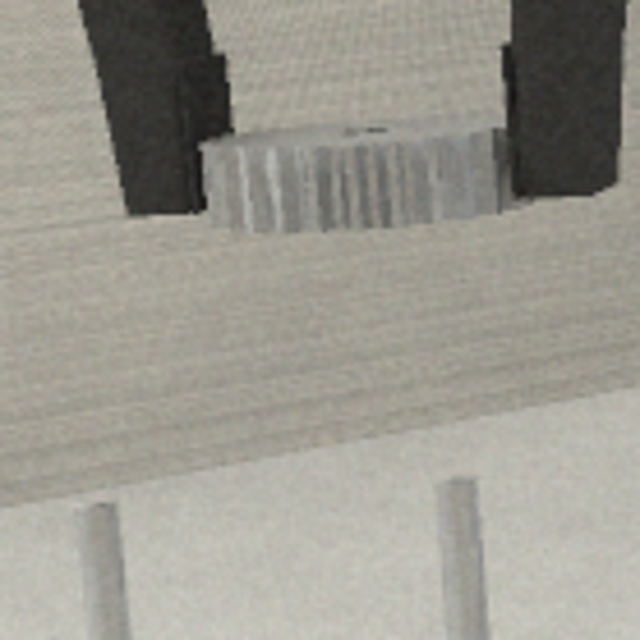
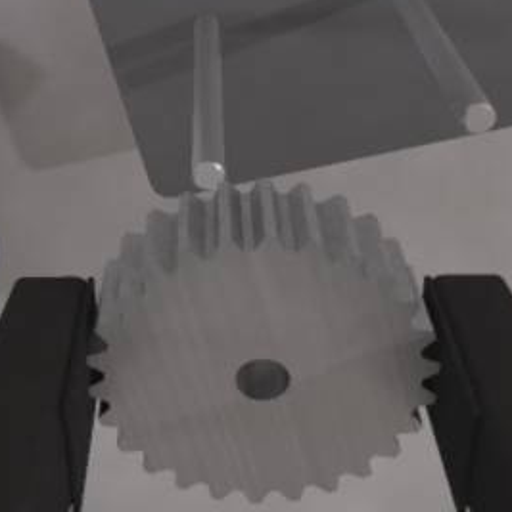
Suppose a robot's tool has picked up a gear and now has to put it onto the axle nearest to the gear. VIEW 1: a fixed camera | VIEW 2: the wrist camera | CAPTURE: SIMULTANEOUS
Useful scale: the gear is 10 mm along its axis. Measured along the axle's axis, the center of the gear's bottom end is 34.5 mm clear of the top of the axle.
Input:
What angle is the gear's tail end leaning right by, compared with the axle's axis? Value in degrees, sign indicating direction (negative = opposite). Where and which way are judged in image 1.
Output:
0

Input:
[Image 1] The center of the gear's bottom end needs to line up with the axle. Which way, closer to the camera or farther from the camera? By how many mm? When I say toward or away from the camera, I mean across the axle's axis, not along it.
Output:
Farther, 3.1 mm

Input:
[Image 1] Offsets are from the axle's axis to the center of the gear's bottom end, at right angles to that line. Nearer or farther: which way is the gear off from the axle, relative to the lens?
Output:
Nearer
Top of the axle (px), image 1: (454, 475)
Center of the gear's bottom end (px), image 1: (373, 212)
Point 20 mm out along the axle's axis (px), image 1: (441, 320)
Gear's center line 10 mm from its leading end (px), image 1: (365, 131)
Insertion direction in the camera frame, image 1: [0.07, 0.97, 0.24]
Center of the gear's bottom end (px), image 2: (257, 311)
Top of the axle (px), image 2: (208, 177)
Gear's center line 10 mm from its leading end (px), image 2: (262, 379)
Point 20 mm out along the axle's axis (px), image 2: (209, 262)
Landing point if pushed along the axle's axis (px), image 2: (243, 151)
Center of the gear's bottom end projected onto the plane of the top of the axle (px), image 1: (397, 484)
